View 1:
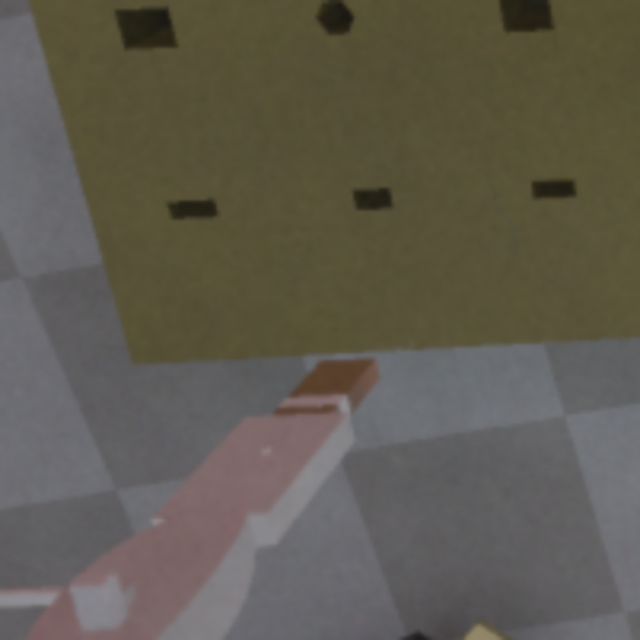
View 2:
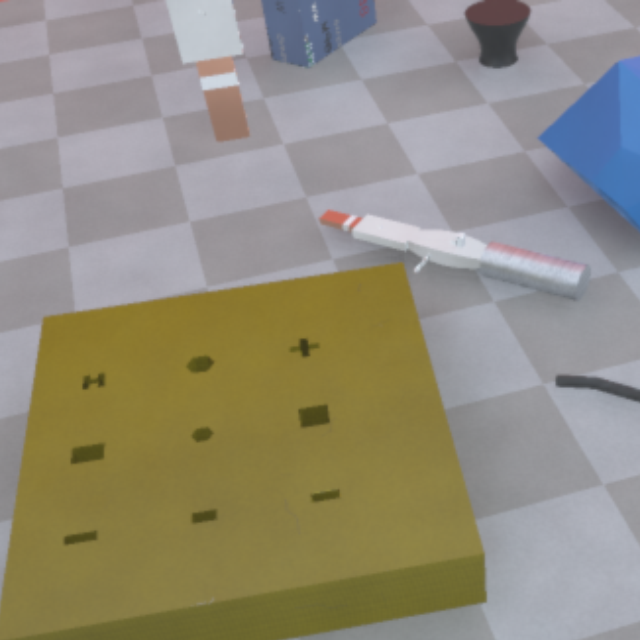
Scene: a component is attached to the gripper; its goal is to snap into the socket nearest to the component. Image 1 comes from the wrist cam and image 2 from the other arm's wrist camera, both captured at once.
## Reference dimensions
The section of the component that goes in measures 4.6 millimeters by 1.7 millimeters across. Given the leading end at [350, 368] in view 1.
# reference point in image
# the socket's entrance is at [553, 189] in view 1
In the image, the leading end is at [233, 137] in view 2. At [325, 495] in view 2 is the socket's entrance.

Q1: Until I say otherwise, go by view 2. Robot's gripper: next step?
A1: Move the component 2.2 mm right and 7.2 mm closer to the camera. Then push it straight in.
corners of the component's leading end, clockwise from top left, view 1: [320, 360], [377, 357], [381, 377], [324, 379]
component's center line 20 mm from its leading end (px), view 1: [253, 484]
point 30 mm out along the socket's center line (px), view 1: [496, 283]
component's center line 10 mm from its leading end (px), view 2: [215, 64]
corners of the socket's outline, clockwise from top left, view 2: [311, 493], [338, 488], [340, 497], [312, 502]
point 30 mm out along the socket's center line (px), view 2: [298, 367]
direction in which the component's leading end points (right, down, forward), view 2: [0.08, 0.70, 0.71]
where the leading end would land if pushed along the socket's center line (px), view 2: [307, 470]
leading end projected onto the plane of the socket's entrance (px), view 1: [522, 132]

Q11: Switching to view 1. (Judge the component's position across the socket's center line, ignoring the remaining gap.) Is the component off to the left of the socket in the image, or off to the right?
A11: It's off to the left.

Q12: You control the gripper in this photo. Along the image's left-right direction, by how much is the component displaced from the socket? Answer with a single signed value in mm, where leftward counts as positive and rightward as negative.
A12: +3.0 mm
